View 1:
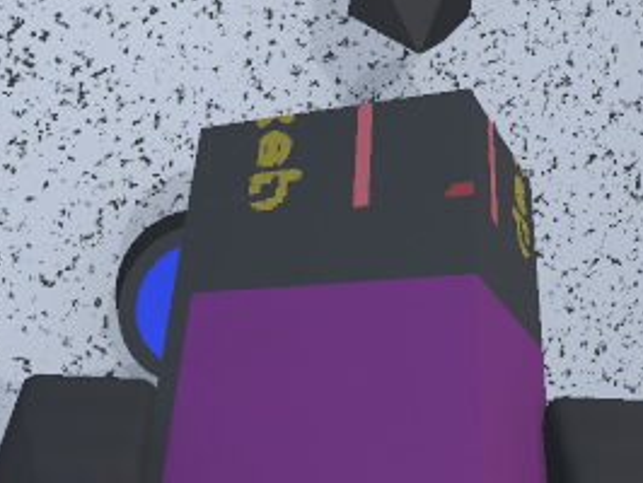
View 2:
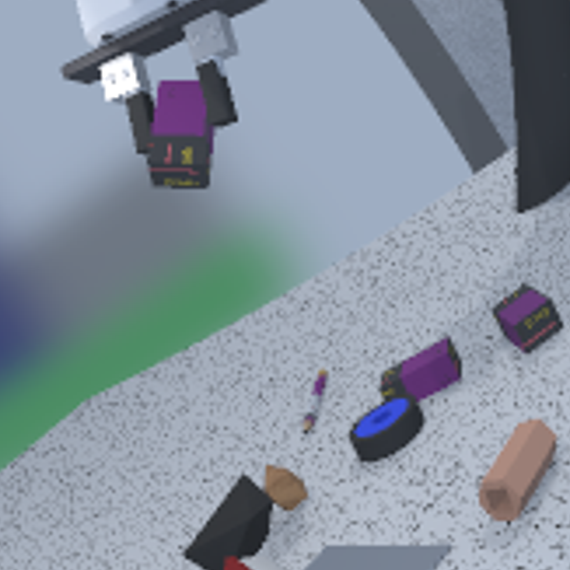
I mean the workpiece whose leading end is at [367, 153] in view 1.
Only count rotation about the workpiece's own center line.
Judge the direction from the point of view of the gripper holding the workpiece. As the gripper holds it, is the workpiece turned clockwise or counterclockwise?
Counterclockwise
